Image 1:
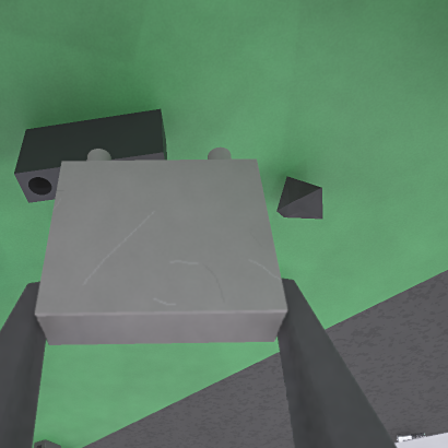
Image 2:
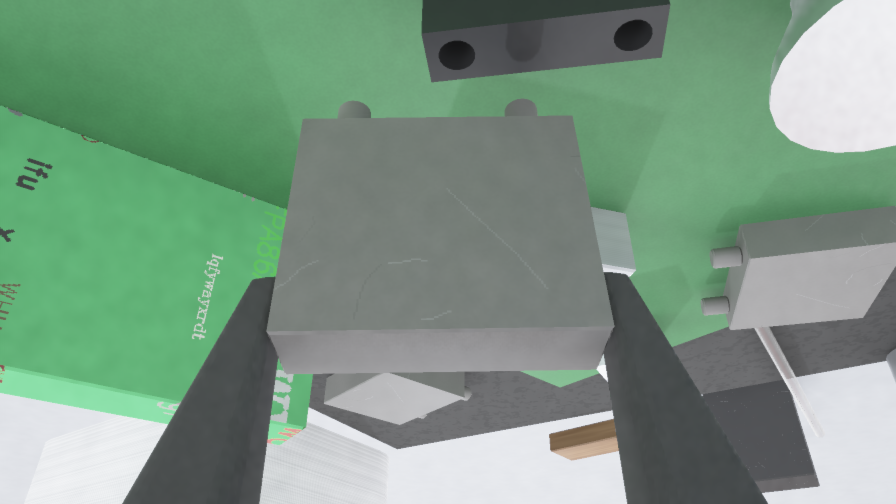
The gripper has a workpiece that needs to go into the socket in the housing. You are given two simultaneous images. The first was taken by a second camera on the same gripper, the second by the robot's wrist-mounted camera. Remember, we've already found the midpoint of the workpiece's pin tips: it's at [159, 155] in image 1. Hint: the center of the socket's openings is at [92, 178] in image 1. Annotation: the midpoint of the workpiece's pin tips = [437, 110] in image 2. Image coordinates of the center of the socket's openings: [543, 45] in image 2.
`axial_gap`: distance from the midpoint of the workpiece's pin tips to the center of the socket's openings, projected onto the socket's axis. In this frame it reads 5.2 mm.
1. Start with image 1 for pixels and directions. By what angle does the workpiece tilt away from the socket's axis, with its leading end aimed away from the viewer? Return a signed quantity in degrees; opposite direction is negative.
-3.2
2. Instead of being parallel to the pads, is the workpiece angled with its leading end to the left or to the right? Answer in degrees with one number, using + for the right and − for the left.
0.0
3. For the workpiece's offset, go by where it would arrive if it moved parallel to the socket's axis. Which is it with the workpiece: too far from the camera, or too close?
Too close to the camera, 13.5 mm.
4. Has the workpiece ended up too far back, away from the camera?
No
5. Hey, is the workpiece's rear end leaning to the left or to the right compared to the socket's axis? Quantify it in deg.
0.9 degrees left
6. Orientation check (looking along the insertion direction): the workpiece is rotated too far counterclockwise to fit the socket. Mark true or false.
False
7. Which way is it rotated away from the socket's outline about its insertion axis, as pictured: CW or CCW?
CW
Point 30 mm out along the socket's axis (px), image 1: [85, 252]
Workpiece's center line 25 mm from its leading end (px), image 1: [160, 222]
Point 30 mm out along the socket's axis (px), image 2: [557, 165]
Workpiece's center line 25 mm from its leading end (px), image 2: [439, 204]
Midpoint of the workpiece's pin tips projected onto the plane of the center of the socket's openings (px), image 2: [438, 92]
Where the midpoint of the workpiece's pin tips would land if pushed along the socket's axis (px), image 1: [158, 144]
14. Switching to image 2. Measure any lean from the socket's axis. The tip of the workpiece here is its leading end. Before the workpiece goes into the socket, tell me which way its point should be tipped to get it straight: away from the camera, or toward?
Toward
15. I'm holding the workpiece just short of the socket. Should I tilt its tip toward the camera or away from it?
Toward the camera.
